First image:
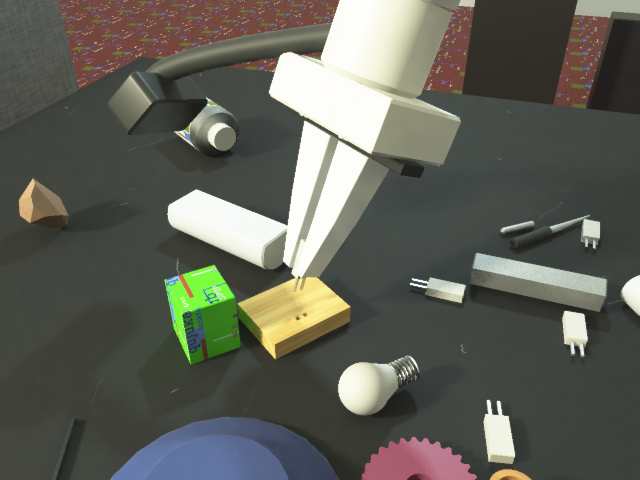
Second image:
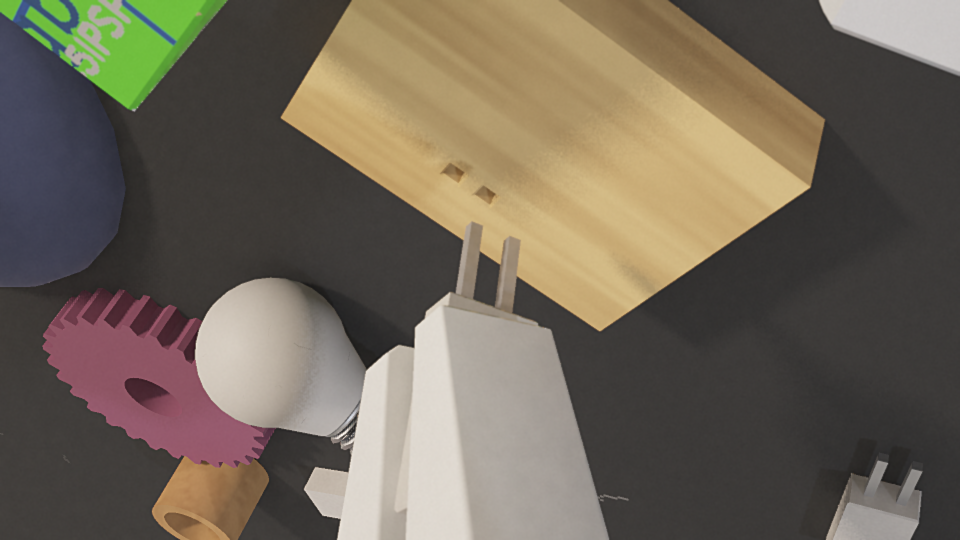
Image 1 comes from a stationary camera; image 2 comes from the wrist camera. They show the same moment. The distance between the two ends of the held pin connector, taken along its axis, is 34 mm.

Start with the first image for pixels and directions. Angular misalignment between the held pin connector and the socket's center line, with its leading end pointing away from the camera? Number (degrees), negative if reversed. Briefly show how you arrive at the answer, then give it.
Leading end at (297, 290)
10 mm back along its center line: (301, 276)
If it were straight, that would be at (297, 277)
The difference has a component of 1.1 px further from the camera
At about 1.07 px/mm, that's 1.1 / 1.07 = 1.0 mm
Its rear end leans asin(1.0 / 10) = 6° that way, so its leading end points nearer to the camera
Final answer: -6

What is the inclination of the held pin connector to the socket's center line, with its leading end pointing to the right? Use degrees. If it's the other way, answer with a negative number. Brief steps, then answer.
Leading end at (297, 290)
10 mm back along its center line: (301, 276)
If it were straight, that would be at (297, 277)
The difference has a component of 4.5 px to the right
At about 1.72 px/mm, that's 4.5 / 1.72 = 2.6 mm
Its rear end leans asin(2.6 / 10) = 15° that way, so its leading end points to the left
Final answer: -15

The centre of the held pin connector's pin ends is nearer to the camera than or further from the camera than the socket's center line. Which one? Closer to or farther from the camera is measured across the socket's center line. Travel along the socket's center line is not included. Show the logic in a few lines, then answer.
The first image: leading end at (297, 290), socket at (301, 316)
The second image: leading end at (493, 233), socket at (470, 185)
Let g be the gap along the axis, d the offset away from the first image's camera, and s the offset to the right in the first image
s ≈ -2.1 mm
In the first image it looks 15.1 mm out along the axis: 0.74 g + 0.67 d = 15.1
In the second image it looks 3.7 mm out along the axis: 0.75 g - 0.47 d + 0.46 s = 3.7
Solving: g = 12.0 mm, d = 9.3 mm
Final answer: further

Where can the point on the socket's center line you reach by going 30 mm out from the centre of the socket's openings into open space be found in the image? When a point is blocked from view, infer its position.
(300, 276)

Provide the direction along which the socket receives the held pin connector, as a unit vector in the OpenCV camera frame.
[0.00, 0.82, 0.57]

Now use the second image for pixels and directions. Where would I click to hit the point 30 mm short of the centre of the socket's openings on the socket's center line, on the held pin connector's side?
(380, 364)

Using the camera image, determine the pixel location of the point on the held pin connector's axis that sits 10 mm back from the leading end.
(483, 308)

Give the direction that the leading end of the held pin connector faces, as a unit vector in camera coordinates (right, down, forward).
[0.12, -0.87, 0.48]

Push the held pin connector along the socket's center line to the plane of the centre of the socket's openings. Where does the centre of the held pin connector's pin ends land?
(524, 165)

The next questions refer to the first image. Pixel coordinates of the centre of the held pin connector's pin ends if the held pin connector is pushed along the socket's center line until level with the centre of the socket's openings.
(297, 306)

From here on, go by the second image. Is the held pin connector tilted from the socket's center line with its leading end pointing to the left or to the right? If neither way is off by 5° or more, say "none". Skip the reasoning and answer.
left

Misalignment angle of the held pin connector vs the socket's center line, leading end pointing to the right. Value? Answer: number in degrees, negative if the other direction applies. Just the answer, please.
-15
